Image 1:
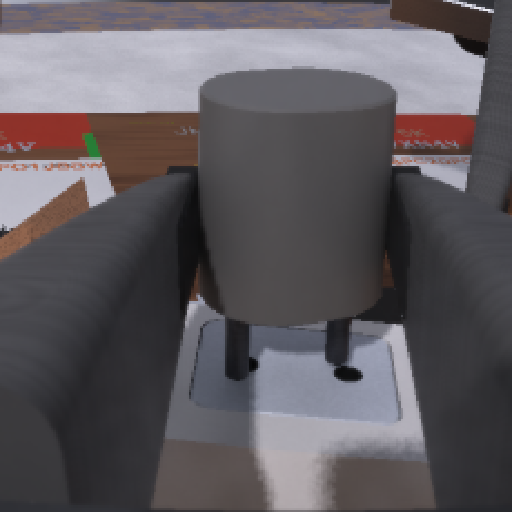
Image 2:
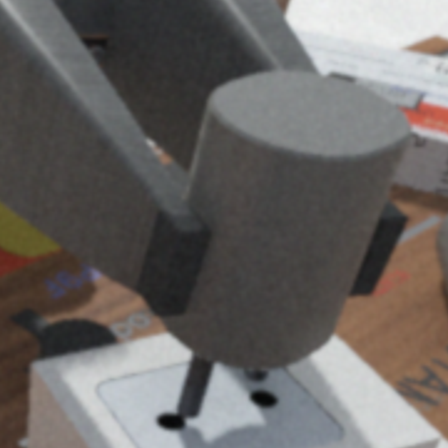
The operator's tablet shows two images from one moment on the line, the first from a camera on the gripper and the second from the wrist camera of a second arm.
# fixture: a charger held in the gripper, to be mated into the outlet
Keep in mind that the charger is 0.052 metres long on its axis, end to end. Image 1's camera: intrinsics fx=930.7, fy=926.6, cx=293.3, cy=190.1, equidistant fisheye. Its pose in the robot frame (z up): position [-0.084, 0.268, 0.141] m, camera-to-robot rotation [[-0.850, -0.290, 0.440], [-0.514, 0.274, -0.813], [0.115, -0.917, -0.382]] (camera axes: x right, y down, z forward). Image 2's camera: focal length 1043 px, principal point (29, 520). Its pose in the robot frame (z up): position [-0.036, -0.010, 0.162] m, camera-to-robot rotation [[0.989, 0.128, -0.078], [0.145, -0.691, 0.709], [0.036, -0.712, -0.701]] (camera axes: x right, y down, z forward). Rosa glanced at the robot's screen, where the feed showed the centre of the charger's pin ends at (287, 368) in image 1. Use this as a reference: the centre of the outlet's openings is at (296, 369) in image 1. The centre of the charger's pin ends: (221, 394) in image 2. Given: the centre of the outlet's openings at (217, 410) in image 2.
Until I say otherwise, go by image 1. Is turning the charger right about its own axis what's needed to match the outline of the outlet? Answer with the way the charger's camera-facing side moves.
no
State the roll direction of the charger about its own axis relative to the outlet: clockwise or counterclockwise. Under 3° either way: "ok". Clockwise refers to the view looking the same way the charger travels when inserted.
counterclockwise
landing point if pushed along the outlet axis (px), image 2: (220, 400)
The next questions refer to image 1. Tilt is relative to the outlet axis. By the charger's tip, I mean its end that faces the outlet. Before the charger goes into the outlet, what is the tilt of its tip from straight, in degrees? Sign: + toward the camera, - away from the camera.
+2°
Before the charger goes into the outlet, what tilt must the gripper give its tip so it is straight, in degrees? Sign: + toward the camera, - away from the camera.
-2°
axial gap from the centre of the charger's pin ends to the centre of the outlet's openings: 1.5 mm
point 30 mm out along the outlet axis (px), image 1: (317, 222)
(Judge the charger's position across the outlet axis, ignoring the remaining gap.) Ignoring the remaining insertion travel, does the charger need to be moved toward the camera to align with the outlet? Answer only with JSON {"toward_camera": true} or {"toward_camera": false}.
{"toward_camera": false}
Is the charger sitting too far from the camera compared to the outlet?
No
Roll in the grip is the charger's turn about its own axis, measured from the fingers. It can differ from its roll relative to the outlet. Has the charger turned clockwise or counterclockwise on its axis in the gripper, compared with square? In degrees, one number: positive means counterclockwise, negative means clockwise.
20
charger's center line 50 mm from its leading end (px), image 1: (298, 99)
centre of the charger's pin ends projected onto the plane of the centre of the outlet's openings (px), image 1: (286, 375)
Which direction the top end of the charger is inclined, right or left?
It is inclined to the left.
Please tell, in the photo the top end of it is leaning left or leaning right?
left
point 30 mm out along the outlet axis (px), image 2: (248, 261)
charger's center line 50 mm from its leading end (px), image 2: (307, 124)
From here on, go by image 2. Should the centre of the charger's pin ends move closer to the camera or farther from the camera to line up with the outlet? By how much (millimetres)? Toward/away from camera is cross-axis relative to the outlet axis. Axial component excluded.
closer, 2.8 mm
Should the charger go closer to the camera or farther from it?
Closer
